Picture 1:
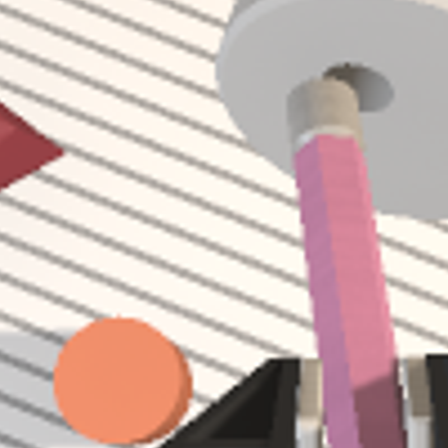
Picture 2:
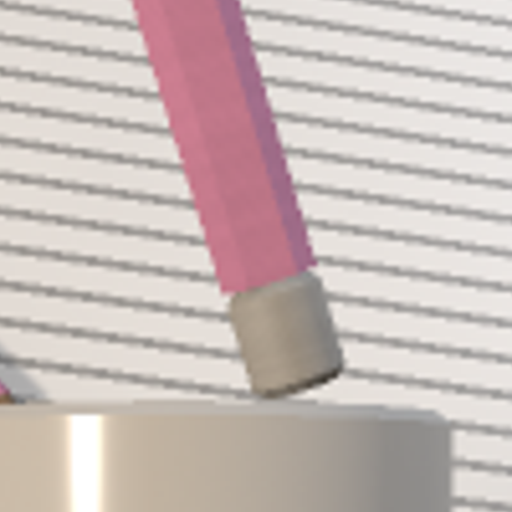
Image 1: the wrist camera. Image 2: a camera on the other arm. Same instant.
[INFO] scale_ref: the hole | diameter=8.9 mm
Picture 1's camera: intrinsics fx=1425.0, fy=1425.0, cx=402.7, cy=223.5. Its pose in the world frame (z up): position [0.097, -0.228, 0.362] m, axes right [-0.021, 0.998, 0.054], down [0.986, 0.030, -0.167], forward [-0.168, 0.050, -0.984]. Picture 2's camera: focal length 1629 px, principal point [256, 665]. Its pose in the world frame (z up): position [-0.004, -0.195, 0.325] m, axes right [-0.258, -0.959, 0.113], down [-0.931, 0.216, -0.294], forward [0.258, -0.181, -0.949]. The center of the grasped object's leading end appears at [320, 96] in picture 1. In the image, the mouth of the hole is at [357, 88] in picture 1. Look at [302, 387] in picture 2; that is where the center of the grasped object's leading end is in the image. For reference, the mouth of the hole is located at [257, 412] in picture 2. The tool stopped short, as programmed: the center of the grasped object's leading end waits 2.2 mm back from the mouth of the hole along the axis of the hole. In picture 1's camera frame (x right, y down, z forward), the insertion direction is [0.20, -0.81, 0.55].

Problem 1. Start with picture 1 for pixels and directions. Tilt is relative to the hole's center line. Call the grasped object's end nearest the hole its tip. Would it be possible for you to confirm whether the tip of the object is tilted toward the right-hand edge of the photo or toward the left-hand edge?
It is tilted toward the left-hand edge.

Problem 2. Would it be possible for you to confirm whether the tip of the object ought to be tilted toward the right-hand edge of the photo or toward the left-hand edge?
It ought to be tilted toward the right-hand edge.

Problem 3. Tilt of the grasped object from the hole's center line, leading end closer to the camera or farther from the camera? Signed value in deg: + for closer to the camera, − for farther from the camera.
-8
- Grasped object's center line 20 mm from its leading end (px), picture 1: [339, 229]
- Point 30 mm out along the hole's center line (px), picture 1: [297, 300]
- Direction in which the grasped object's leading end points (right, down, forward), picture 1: [-0.14, -0.78, 0.61]
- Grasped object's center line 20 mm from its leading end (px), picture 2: [232, 158]
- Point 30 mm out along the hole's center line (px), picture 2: [258, 54]
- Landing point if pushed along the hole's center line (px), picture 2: [302, 413]
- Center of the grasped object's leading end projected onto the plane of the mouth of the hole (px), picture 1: [324, 83]
